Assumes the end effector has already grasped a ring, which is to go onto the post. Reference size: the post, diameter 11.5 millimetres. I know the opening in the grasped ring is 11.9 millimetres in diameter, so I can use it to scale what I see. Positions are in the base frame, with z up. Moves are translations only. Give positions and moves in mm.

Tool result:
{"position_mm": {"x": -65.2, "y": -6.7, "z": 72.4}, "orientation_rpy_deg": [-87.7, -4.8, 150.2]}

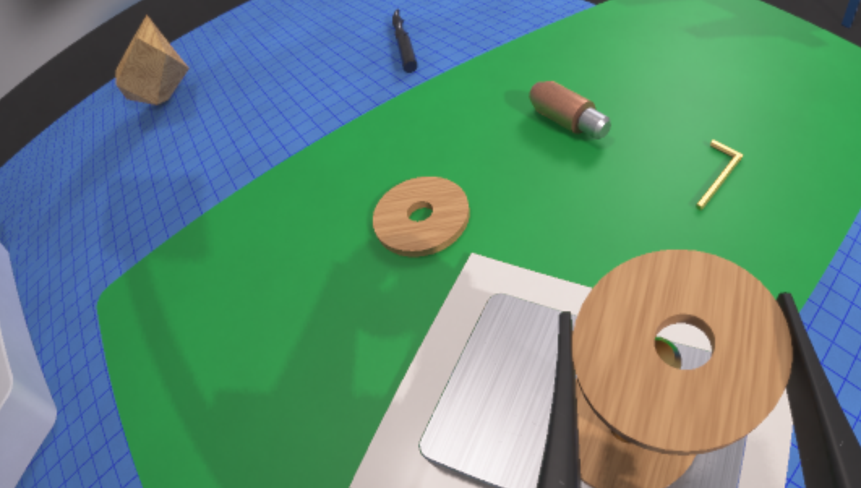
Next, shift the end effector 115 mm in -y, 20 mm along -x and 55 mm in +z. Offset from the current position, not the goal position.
{"x": -20.0, "y": -115.0, "z": 55.0}
